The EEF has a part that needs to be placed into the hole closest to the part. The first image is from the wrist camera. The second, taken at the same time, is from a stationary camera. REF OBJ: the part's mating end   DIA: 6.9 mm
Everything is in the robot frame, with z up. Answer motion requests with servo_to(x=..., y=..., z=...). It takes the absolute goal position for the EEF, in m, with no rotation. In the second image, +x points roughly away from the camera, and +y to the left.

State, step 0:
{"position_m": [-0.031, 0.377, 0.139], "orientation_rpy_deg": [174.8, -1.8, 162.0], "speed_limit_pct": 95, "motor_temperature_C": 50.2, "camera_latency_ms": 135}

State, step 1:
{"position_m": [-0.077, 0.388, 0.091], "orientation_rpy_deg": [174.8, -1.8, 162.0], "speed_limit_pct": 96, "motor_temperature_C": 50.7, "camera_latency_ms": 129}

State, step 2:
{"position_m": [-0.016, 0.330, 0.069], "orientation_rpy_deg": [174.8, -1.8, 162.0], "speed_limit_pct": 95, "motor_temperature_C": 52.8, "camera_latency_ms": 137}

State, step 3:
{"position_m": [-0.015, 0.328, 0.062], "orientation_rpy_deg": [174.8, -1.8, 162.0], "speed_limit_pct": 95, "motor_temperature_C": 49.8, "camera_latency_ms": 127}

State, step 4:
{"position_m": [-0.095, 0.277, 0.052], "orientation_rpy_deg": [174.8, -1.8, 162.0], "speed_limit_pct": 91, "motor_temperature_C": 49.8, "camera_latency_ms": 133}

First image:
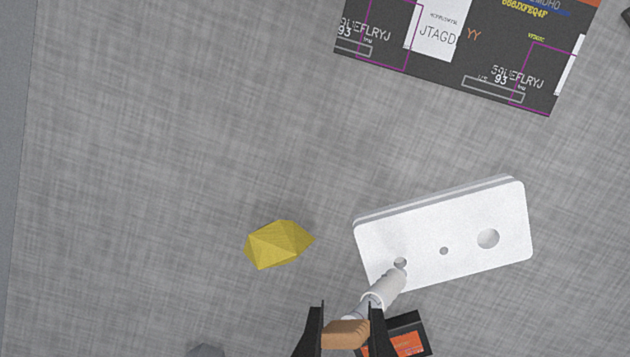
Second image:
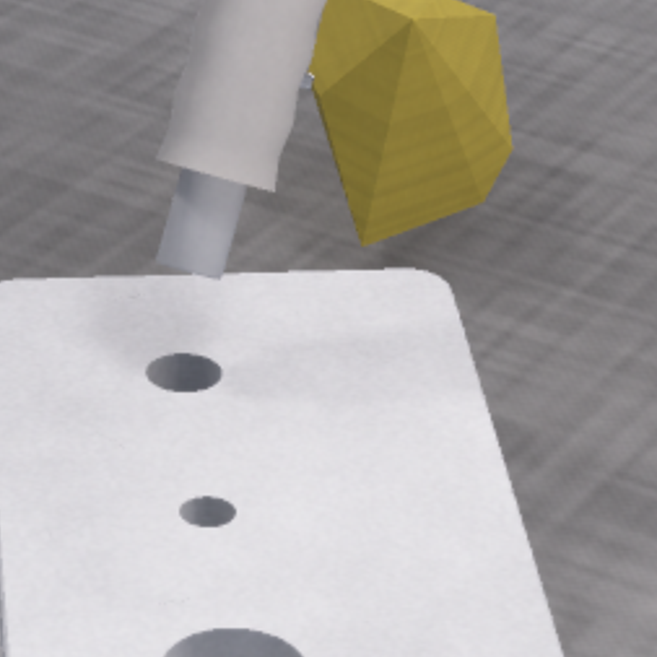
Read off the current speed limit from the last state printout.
91%

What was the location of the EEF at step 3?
[-0.015, 0.328, 0.062]
